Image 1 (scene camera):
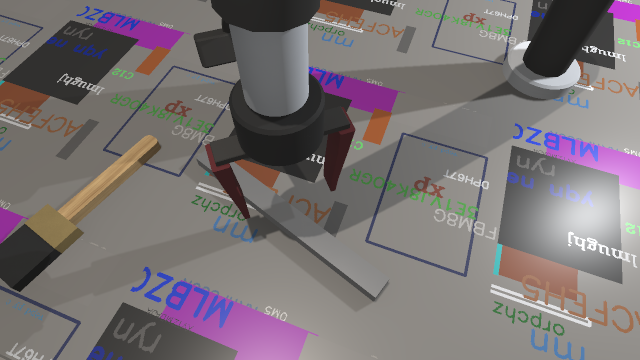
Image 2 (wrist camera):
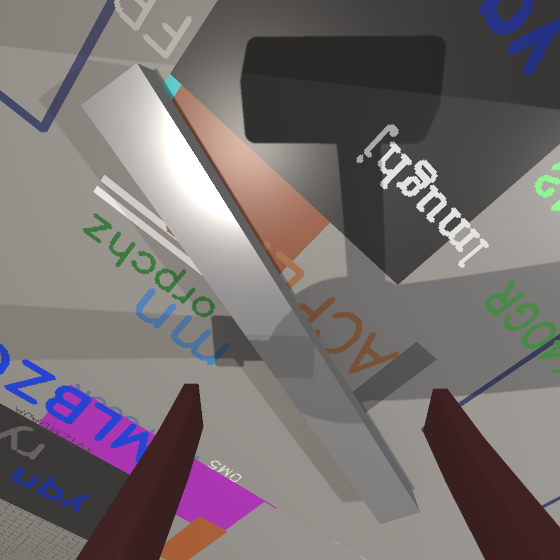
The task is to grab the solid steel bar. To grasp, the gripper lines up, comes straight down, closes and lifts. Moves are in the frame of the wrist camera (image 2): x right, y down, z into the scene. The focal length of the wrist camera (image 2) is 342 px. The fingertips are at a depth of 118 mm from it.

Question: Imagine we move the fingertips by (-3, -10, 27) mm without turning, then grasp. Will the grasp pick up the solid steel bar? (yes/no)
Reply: no

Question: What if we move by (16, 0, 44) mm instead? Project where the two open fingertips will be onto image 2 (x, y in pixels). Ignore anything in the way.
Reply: (256, 372) and (421, 375)

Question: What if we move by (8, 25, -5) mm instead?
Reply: (222, 486) and (459, 492)
